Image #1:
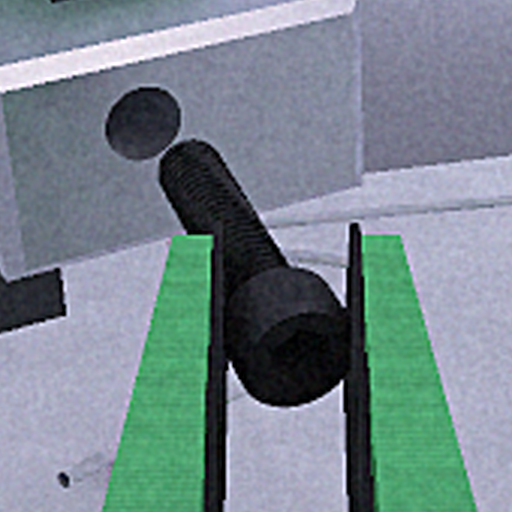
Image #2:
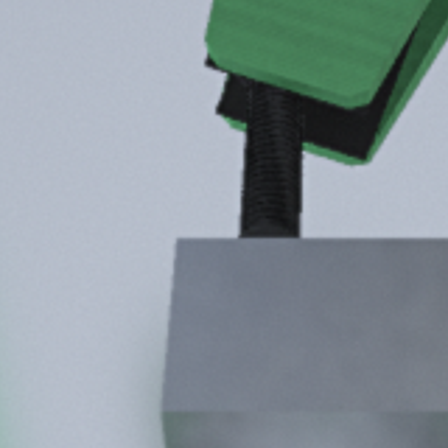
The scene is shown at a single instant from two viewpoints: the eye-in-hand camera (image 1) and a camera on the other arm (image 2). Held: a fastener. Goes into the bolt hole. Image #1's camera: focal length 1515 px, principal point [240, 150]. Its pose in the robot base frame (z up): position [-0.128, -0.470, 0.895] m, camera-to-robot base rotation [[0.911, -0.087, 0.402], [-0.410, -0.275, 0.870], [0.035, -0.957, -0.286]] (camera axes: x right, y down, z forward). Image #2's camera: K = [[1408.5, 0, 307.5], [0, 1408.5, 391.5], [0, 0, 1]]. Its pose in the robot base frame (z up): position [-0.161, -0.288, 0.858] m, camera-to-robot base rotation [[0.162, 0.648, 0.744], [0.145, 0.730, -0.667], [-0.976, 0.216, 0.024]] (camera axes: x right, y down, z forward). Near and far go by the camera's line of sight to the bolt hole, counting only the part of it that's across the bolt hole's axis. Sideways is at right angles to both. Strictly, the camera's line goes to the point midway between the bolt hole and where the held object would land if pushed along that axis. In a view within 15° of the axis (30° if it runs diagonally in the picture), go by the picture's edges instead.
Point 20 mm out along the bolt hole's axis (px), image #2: [287, 173]

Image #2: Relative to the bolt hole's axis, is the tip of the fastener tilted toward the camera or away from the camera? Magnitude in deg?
6 degrees away

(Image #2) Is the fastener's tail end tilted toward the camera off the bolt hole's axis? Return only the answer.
Yes
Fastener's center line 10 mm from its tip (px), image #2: [273, 154]
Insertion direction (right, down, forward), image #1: [-0.40, -0.41, 0.82]
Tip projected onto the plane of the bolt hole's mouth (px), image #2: [266, 347]
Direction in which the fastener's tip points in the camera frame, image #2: [-0.02, 0.82, -0.57]
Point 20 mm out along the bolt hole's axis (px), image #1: [243, 238]

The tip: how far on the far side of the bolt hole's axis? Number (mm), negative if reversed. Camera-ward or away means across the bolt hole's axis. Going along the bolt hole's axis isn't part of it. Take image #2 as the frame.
-0.3
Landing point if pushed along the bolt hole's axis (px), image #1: [138, 110]
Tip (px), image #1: [188, 167]

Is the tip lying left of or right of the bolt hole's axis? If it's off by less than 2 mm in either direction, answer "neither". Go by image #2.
neither
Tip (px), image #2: [269, 247]
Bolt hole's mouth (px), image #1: [143, 124]
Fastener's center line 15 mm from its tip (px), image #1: [250, 272]
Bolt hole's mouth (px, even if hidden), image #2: [284, 350]
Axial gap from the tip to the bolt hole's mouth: 10.8 mm
